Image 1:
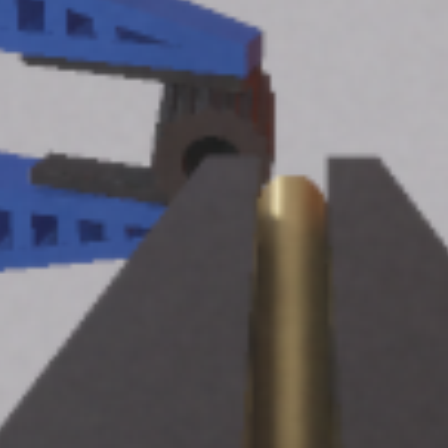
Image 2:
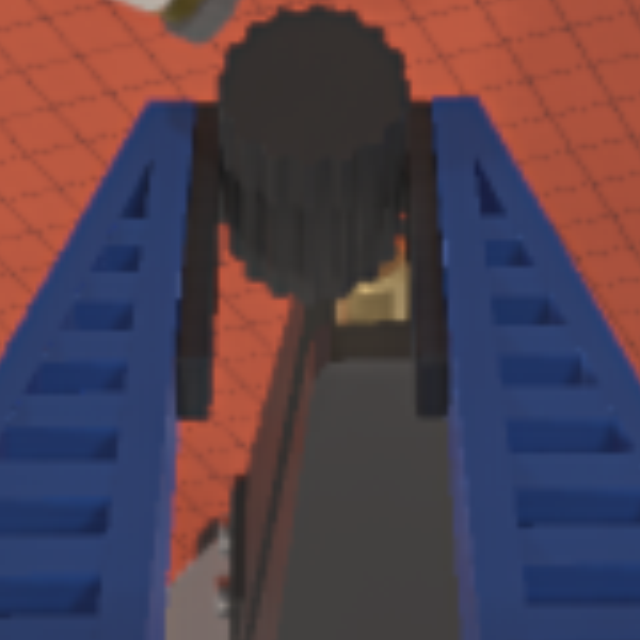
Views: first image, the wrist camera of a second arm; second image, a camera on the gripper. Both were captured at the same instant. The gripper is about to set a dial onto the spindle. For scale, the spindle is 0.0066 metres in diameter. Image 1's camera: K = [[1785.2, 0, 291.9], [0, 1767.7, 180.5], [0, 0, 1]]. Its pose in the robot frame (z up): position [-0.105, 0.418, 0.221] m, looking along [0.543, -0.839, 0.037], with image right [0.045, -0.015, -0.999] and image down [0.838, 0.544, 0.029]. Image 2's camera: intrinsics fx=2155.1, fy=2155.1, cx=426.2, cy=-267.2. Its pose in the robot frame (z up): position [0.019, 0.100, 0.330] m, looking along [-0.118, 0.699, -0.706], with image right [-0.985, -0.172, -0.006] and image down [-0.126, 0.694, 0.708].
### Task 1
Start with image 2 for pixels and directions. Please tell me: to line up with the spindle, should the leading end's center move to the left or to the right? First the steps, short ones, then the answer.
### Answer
Leading end at (313, 224), spindle at (373, 255)
Gap along the axis ≈ 20.6 mm
Pushed straight on, it lands at (313, 351)
Its miss has a component of 58.5 px to the left
Scale that way ≈ 11.45 px/mm
Offset = 58.5 / 11.45 = 5.1 mm
Final answer: right
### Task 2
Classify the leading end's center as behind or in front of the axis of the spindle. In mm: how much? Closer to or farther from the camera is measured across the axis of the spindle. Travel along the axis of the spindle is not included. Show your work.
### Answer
Image 2: leading end at (313, 224), spindle at (373, 255)
Image 1: leading end at (211, 164), spindle at (292, 200)
Let g be the gap along the axis, d the offset away from image 2's camera, and s the offset to the right in image 2
s ≈ -5.1 mm
In image 2 it looks 2.2 mm out along the axis: 0.5 g + 0.86 d + 0.02 s = 2.2
In image 1 it looks -9.2 mm across the axis (right is positive): 1.0 d - 0.03 s = -9.2
Solving: g = 20.7 mm, d = -9.4 mm
Final answer: 9.4 mm in front
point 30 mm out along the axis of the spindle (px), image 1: (293, 89)
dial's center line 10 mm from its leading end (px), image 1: (215, 129)
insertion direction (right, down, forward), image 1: [0.00, 0.43, -0.90]
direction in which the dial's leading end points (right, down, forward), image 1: [0.00, 0.43, -0.90]
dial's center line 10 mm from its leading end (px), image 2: (313, 155)
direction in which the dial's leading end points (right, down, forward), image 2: [-0.04, 0.69, 0.72]
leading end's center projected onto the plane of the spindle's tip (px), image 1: (203, 246)
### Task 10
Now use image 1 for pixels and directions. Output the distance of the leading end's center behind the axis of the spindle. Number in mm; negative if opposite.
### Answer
5.9
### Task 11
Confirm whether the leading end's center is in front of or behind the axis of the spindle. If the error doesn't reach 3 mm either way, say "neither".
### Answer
behind
